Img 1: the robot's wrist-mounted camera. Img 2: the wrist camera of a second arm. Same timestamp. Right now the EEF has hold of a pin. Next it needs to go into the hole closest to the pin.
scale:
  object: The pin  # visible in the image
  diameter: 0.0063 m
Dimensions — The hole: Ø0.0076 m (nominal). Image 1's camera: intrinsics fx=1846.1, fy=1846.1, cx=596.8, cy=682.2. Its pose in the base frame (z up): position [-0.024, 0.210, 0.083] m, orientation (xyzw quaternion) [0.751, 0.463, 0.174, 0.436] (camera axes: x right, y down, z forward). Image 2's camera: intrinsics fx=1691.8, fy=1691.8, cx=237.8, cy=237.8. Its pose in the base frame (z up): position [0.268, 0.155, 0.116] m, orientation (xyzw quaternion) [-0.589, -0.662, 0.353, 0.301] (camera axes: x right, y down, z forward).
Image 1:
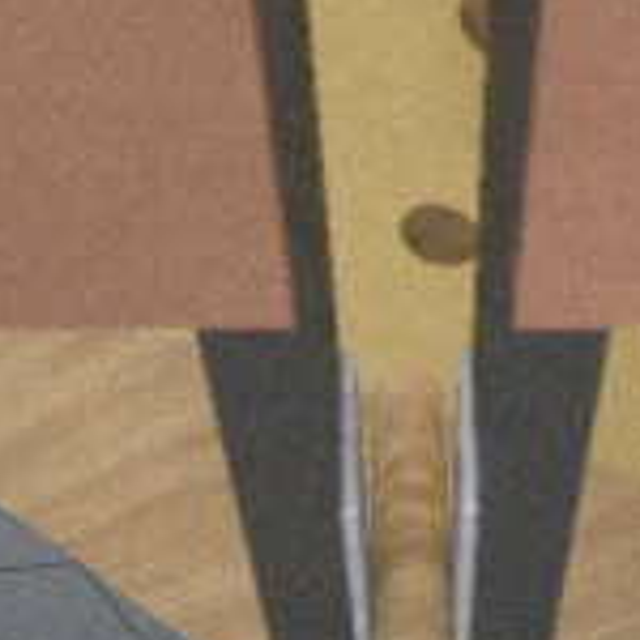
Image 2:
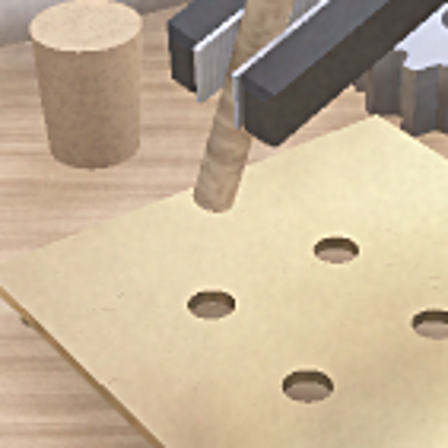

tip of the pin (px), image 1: (407, 393)
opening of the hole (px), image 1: (440, 235)
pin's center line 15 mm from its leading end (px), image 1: (409, 514)
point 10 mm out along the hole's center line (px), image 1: (419, 312)
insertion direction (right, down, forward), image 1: [0.14, -0.82, 0.56]
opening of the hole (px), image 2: (211, 304)
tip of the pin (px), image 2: (212, 201)
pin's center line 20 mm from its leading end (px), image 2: (244, 90)
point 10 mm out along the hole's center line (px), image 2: (209, 252)
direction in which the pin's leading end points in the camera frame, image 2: [-0.24, 0.78, 0.59]
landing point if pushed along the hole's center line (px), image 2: (216, 306)
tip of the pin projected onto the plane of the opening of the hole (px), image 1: (450, 236)
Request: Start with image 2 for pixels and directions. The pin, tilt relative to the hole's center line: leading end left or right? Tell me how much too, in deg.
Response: 15 deg left
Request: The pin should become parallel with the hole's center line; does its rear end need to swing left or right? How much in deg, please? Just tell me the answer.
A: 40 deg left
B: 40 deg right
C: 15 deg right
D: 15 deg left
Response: D
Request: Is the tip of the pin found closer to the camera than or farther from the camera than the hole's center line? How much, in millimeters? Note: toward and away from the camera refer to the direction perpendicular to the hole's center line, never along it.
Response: 0.6 mm closer
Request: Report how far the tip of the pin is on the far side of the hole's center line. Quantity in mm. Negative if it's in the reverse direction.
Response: -0.6
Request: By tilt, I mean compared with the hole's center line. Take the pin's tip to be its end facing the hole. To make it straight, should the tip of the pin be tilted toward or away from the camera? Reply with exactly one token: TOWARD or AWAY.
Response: TOWARD
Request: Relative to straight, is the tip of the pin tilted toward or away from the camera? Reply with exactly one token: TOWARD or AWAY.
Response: AWAY
